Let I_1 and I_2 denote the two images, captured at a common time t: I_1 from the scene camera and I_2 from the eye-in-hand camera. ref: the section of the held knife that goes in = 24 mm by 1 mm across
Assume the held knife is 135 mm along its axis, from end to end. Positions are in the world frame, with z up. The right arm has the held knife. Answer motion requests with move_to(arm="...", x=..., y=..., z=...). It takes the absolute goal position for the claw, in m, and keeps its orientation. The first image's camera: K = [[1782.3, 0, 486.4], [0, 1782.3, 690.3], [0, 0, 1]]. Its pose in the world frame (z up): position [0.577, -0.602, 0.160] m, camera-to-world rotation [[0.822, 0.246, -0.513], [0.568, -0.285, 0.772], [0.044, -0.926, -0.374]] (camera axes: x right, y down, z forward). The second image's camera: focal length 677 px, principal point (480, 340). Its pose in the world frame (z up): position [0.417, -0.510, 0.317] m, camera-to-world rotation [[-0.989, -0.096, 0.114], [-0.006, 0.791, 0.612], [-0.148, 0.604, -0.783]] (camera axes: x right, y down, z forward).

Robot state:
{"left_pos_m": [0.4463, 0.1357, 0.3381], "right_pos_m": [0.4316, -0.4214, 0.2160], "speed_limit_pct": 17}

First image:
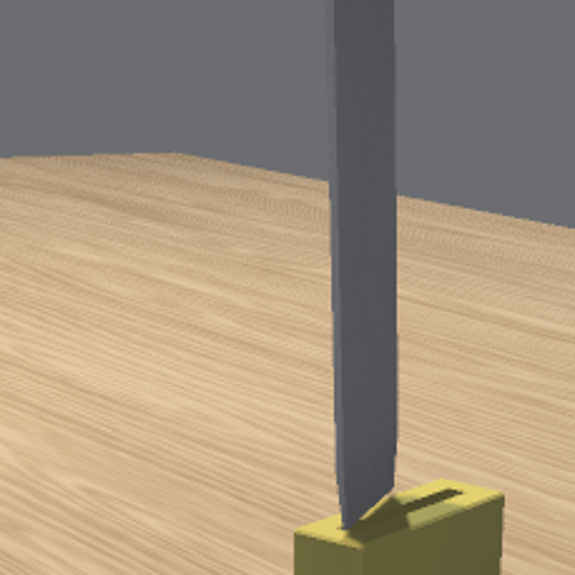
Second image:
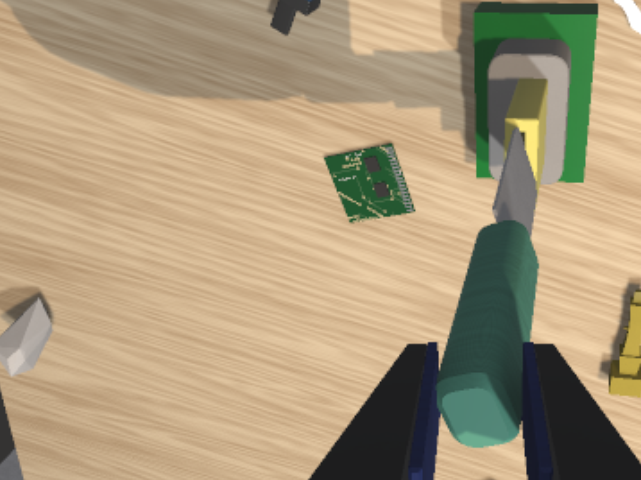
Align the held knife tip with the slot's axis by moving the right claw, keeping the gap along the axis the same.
move_to(arm="right", x=0.4337, y=-0.4163, z=0.2160)
